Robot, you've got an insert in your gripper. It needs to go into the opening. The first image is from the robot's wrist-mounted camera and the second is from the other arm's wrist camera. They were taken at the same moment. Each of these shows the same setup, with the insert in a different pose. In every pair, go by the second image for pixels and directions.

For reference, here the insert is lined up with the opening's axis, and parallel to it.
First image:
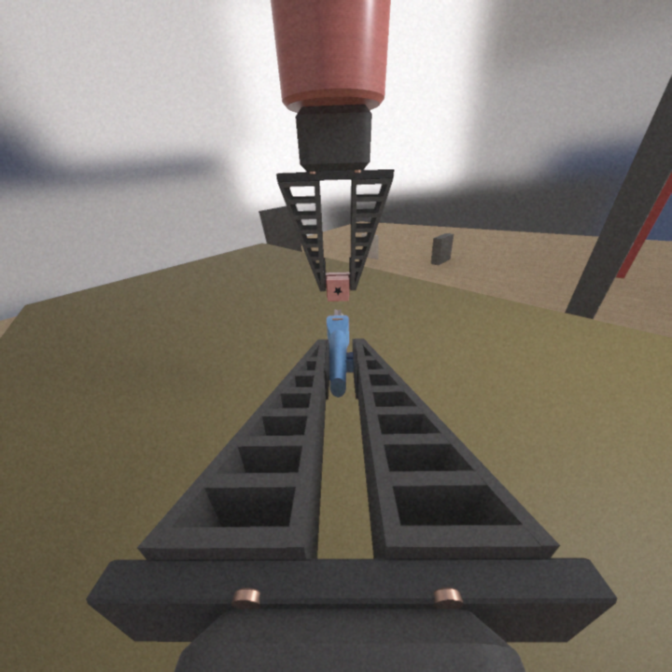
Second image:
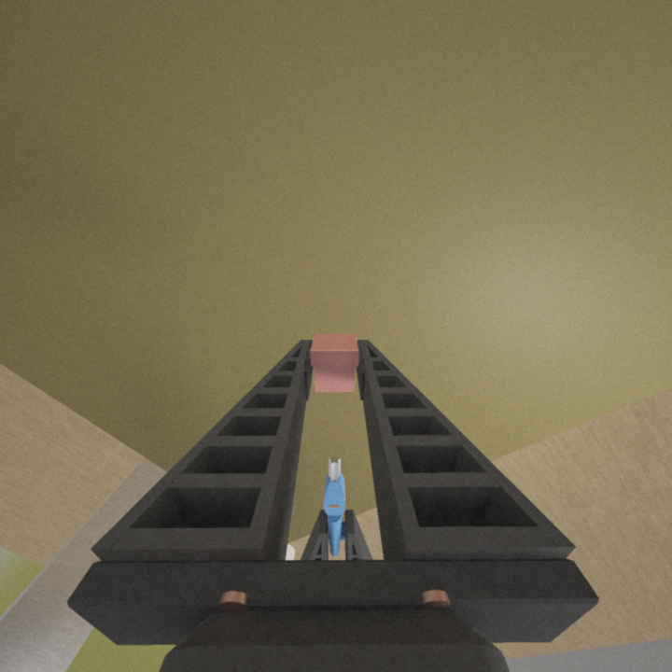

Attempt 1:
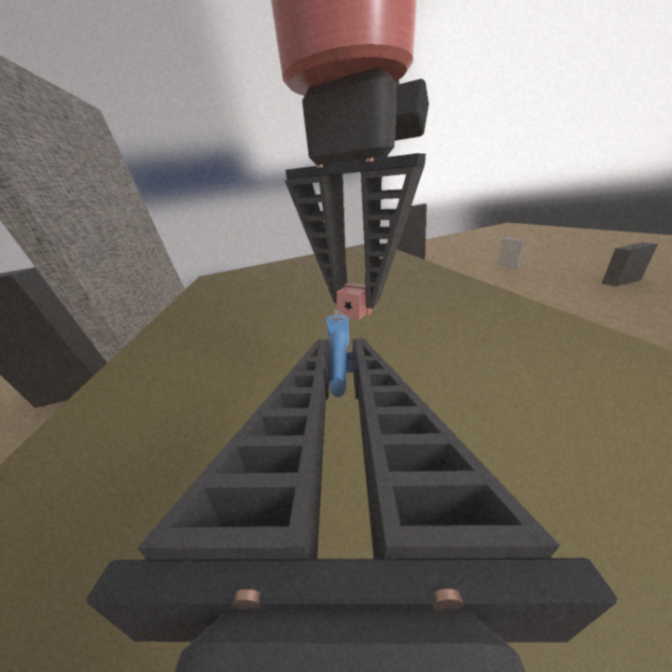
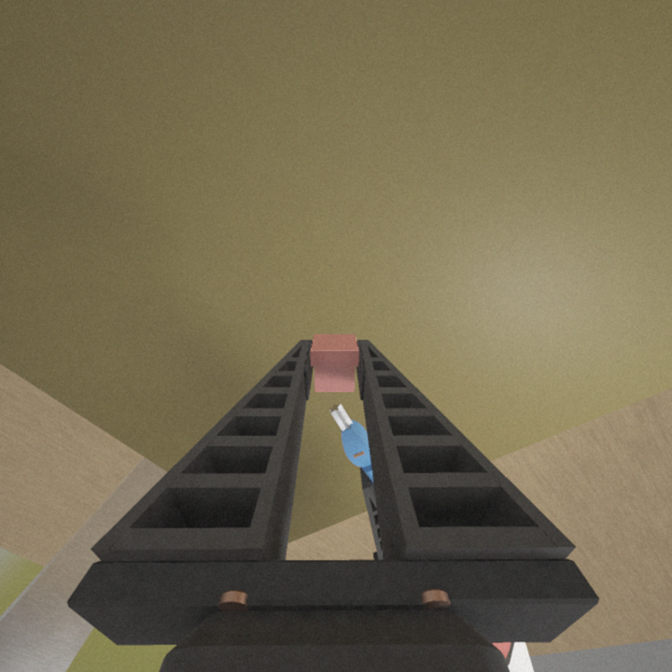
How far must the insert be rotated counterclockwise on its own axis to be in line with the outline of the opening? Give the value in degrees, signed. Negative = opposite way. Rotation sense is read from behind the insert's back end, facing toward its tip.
0

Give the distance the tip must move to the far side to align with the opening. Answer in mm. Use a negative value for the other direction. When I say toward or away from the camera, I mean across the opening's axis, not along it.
0.0

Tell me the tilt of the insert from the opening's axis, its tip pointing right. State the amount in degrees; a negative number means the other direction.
-28

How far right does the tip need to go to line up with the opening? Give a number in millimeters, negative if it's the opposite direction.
0.0

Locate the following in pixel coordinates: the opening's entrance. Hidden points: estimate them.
(334, 381)

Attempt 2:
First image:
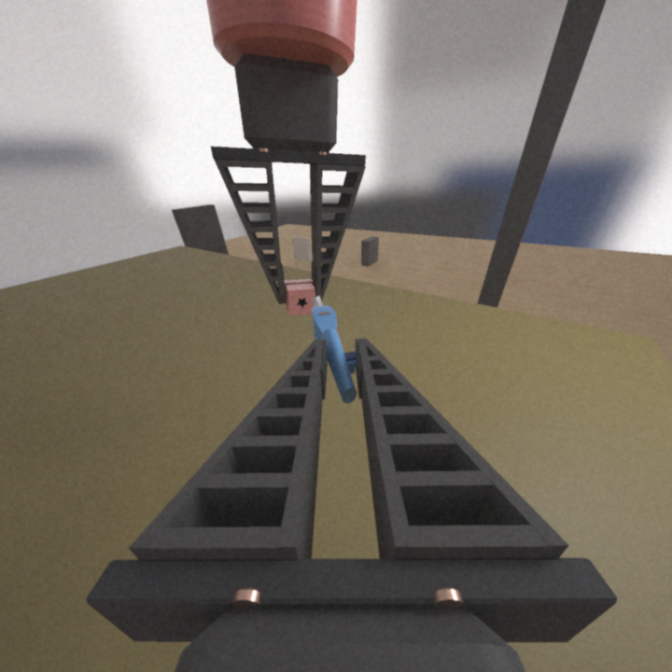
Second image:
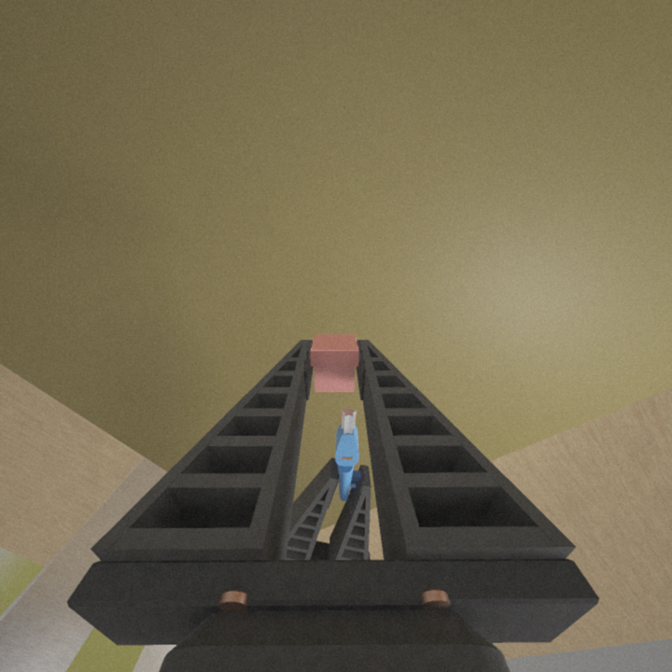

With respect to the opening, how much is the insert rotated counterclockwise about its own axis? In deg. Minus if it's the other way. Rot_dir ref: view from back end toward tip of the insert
2

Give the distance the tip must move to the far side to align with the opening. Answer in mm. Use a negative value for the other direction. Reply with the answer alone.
6.0

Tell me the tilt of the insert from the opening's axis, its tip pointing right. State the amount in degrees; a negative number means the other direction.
1

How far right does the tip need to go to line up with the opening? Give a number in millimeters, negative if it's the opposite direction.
-8.3

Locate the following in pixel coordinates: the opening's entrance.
(334, 381)

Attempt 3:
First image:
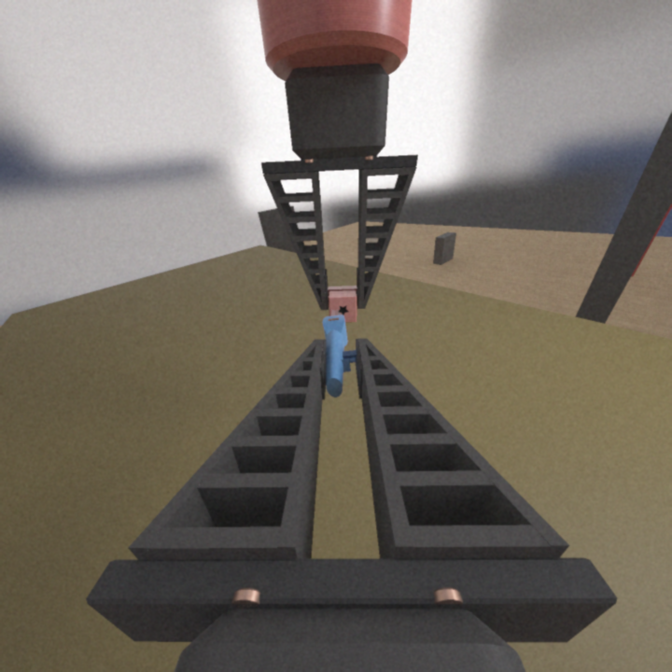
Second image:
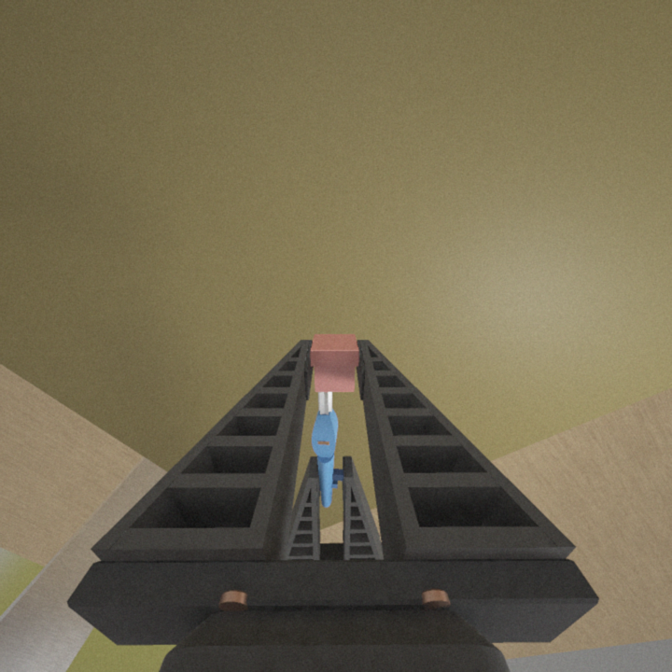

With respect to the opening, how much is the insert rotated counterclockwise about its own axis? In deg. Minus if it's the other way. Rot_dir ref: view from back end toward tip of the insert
6

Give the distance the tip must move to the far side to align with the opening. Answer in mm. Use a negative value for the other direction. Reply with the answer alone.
-0.3

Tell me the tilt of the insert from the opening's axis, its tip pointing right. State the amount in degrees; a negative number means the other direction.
0

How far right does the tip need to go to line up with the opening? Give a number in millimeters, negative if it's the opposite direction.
5.7

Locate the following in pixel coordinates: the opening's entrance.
(334, 381)
